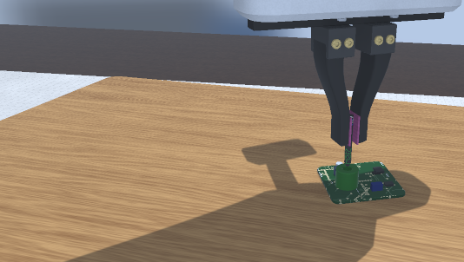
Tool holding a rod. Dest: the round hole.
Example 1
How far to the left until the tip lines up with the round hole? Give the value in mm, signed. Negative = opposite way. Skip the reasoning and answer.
0.0

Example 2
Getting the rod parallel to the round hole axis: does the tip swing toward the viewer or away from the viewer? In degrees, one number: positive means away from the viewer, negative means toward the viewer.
0

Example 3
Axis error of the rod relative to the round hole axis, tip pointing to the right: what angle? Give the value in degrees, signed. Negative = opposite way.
0
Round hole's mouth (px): (347,168)
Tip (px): (347,165)
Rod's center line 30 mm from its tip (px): (349,124)
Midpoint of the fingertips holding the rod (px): (348,141)
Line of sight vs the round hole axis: 63 deg
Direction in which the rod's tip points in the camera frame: [-0.02, 0.90, 0.43]
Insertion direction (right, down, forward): [-0.02, 0.90, 0.43]
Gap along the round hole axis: 1.9 mm
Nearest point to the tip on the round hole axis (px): (347,165)
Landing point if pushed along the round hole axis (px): (347,168)
